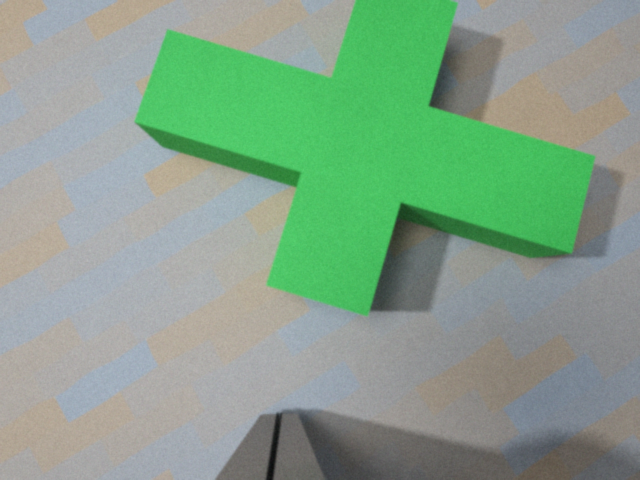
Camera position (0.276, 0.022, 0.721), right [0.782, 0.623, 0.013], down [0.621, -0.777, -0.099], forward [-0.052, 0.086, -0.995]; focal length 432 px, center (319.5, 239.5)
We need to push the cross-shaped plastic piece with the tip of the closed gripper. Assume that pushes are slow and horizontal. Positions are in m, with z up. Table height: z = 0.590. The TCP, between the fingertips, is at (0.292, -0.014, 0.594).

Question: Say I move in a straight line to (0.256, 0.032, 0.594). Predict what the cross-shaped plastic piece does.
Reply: It slides, and turns clockwise by about 15° (seen from above).
